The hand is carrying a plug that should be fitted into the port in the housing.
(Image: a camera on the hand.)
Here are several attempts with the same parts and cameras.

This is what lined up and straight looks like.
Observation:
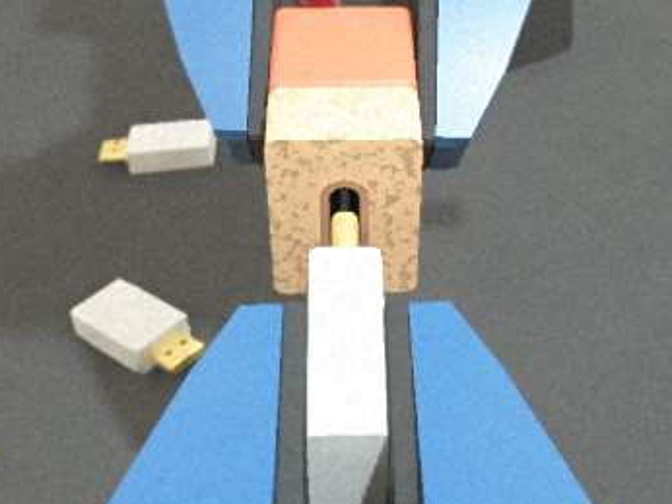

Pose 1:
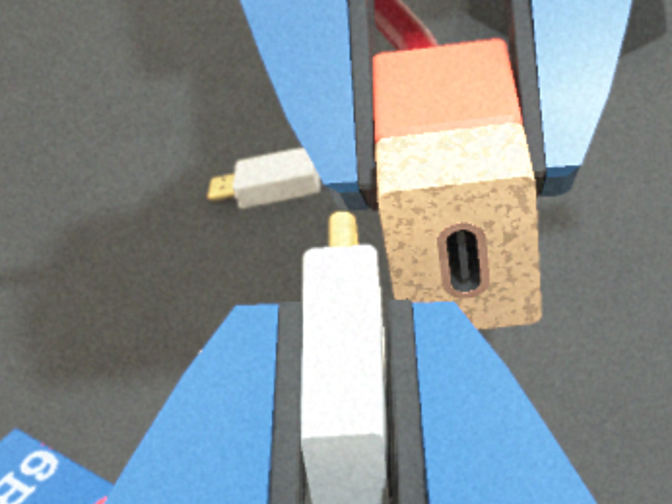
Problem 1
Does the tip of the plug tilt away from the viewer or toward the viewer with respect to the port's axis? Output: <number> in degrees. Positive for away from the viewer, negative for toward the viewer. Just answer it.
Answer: 0
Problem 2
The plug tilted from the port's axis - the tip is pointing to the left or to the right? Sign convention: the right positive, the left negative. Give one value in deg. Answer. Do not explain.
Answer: 0
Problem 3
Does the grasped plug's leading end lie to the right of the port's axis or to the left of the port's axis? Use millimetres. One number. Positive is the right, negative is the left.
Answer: -11.5
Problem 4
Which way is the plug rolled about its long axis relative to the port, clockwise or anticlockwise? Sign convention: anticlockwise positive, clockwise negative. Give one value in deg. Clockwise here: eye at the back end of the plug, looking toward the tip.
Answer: -3
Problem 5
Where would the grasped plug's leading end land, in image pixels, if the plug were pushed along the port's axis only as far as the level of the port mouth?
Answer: (344, 240)

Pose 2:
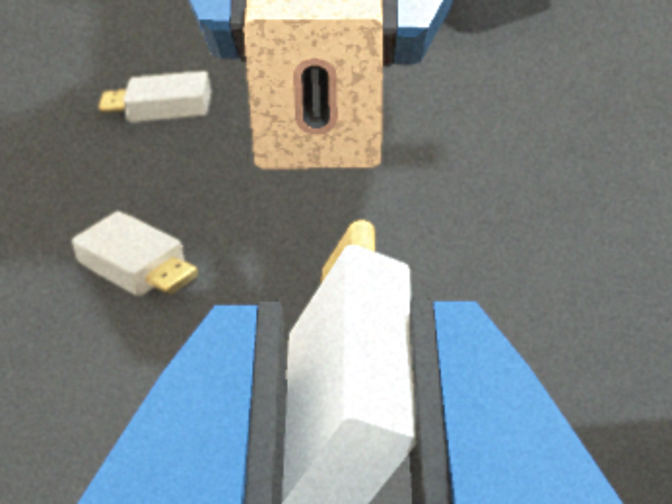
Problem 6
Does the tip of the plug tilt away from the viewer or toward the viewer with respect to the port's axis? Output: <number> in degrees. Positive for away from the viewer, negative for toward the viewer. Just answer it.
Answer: 4
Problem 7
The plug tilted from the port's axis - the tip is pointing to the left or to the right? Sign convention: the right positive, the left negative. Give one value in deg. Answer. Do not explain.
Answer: 1
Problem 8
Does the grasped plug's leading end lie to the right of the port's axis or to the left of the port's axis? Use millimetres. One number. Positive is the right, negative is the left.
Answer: 3.4
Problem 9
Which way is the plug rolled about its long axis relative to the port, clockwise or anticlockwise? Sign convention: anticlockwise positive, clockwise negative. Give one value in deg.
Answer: -27
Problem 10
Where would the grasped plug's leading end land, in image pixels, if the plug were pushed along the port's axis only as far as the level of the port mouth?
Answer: (345, 108)

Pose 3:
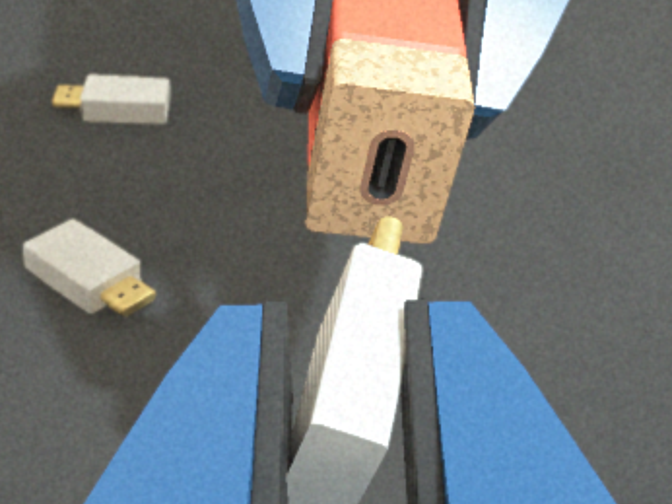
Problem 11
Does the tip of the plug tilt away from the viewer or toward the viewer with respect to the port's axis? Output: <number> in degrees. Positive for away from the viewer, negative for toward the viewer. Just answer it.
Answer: 2
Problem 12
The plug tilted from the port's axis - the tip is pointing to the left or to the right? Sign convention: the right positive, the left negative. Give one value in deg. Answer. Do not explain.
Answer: 11
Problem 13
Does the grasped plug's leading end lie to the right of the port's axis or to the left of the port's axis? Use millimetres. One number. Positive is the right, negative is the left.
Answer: -1.0
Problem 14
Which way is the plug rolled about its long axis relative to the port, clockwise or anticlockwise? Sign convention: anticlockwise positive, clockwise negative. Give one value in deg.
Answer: -7
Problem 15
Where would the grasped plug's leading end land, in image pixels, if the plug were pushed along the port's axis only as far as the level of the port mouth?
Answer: (376, 156)

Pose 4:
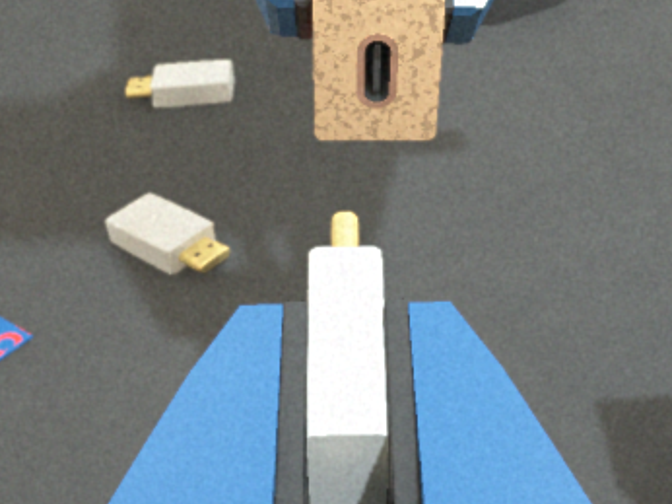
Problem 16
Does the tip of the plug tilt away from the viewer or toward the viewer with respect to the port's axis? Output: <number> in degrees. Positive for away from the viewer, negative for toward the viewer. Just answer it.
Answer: 0
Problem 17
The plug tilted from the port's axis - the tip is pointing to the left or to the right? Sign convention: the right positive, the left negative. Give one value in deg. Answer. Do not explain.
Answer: 0
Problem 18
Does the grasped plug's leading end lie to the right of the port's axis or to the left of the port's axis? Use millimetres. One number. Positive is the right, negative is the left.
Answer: -4.0
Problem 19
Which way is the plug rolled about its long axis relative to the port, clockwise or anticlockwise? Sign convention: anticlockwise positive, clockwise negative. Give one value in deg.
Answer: 1
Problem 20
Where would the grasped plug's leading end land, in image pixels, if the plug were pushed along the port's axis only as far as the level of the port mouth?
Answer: (342, 67)
